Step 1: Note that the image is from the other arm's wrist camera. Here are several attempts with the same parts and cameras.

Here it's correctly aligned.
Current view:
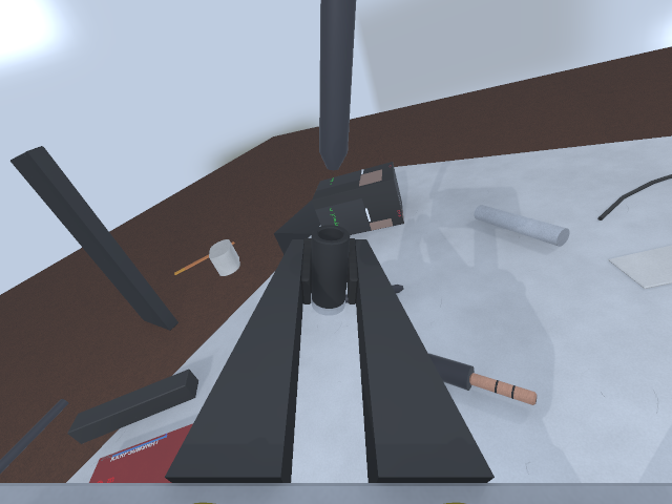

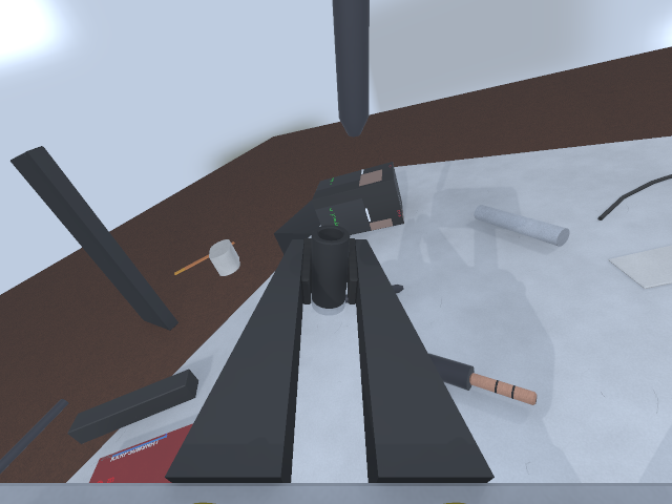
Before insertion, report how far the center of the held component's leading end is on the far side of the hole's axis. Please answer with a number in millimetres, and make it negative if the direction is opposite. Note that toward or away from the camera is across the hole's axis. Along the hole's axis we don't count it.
+1
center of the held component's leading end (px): (354, 134)
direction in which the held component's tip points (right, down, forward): [0.07, 0.75, 0.65]
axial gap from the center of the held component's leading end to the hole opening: 27 mm

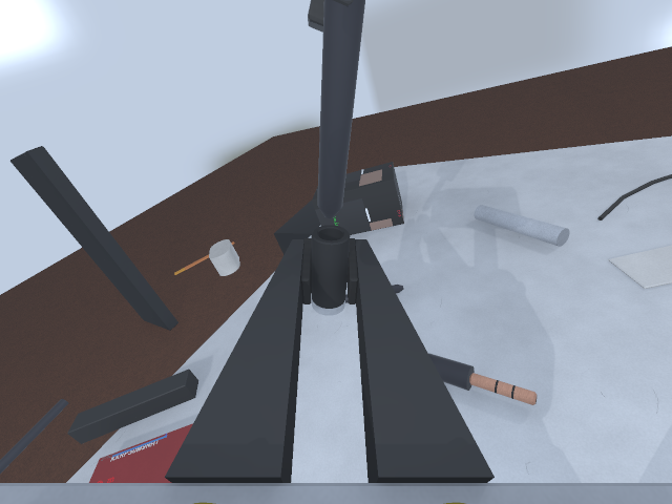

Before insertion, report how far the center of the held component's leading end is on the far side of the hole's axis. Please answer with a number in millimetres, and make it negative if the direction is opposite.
+3
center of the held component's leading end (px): (329, 215)
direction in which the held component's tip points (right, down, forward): [-0.05, 0.65, 0.76]
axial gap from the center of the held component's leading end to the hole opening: 4 mm

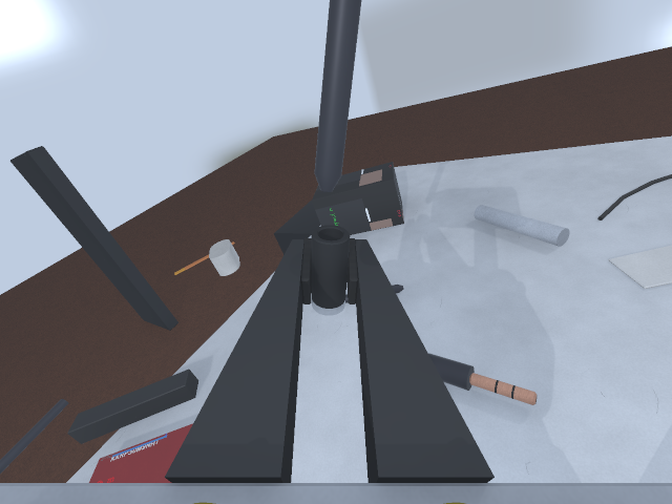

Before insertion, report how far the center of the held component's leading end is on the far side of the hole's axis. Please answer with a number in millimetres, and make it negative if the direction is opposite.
0
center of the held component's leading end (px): (326, 190)
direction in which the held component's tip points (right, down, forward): [-0.10, 0.94, 0.32]
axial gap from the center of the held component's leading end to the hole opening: 13 mm

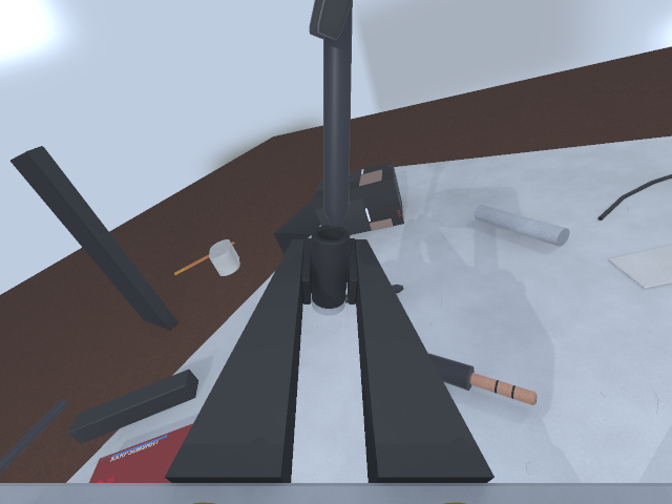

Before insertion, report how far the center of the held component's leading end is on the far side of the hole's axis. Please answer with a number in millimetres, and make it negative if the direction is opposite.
0
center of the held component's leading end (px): (335, 225)
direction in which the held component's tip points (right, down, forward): [-0.01, 0.97, 0.23]
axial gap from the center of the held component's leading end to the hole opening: 2 mm

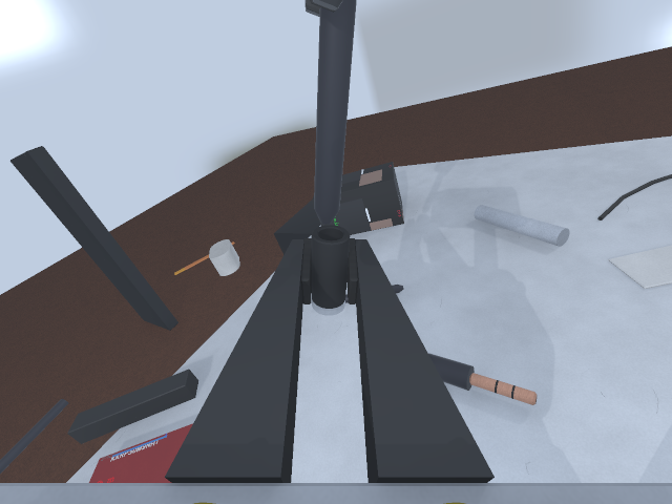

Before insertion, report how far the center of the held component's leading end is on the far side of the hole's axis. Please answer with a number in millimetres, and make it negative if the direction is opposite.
0
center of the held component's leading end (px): (326, 221)
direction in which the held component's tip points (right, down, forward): [-0.06, 0.83, 0.56]
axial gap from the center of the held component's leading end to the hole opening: 4 mm

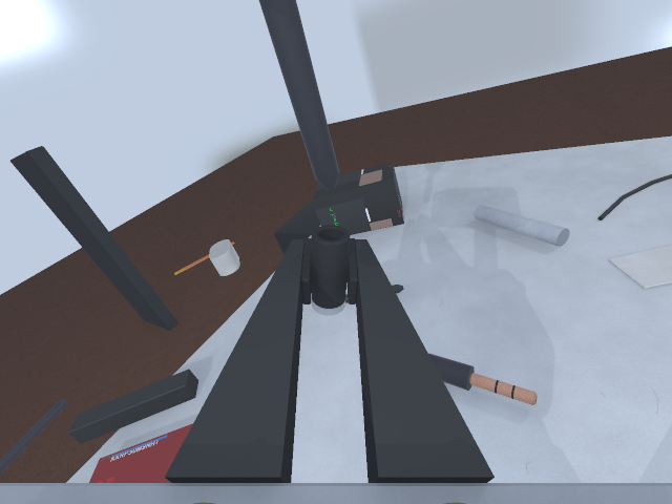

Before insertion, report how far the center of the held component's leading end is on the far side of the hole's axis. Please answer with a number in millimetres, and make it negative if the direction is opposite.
+9
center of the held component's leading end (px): (330, 187)
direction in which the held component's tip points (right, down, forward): [0.24, 0.70, 0.68]
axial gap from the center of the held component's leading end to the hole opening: 10 mm

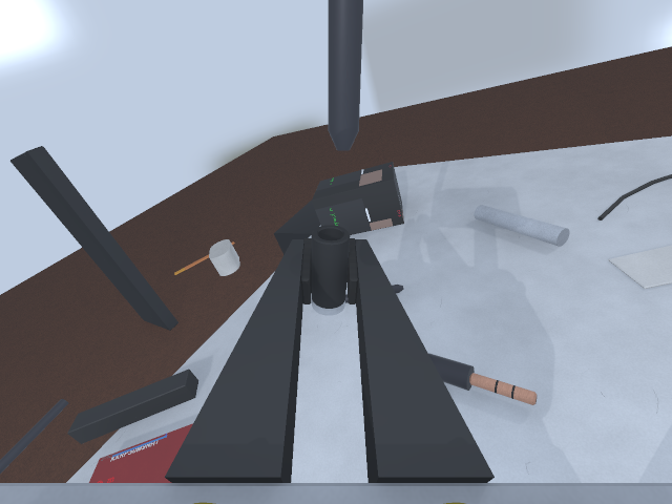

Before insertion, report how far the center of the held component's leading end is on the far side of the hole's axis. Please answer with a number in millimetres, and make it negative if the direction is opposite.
-3
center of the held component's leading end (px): (343, 150)
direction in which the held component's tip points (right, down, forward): [0.00, 0.92, 0.40]
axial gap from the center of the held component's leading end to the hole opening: 24 mm
